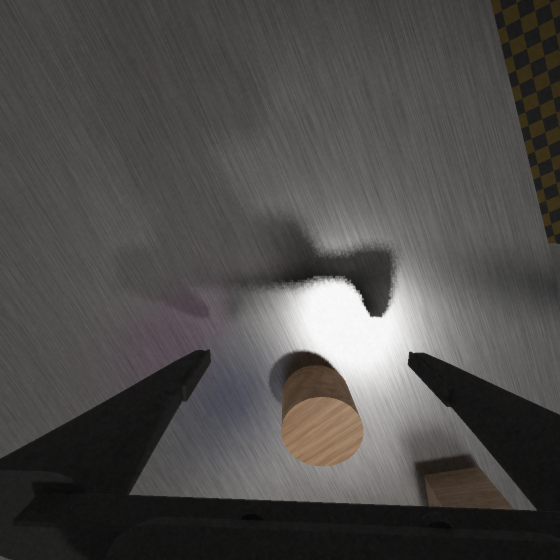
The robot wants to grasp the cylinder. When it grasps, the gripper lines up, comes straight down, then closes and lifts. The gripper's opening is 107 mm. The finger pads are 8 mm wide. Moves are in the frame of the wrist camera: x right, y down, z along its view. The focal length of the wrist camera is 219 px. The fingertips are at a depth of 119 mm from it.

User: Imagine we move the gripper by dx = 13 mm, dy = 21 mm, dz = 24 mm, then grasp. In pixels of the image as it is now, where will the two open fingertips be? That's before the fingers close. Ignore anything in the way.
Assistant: (242, 375) and (407, 378)

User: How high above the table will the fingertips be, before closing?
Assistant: 14 mm

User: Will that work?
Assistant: No.

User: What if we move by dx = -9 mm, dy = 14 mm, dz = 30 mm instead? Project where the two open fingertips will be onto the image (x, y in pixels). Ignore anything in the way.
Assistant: (211, 360) and (368, 362)

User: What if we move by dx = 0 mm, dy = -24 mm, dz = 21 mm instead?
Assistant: (220, 307) and (388, 307)
